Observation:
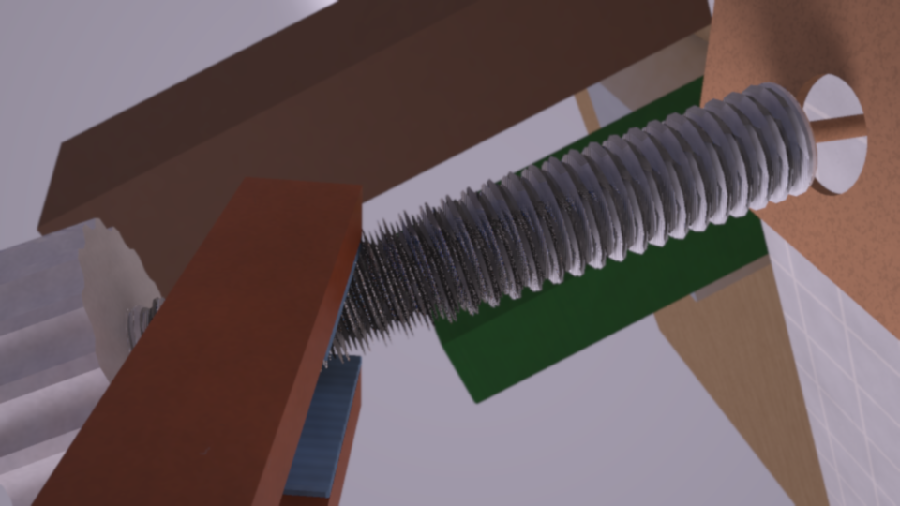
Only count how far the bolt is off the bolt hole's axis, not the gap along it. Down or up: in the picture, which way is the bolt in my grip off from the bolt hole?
up
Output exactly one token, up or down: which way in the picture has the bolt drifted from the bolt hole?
up
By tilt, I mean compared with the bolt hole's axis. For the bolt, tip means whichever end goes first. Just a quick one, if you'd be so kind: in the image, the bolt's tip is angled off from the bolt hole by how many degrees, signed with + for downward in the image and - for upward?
-11°
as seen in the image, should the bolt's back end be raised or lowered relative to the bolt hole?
it should be raised.
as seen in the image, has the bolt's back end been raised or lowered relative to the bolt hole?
it's been lowered.
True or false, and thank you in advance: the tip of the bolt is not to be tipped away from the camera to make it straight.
False
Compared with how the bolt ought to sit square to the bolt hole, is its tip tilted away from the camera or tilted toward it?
Toward it
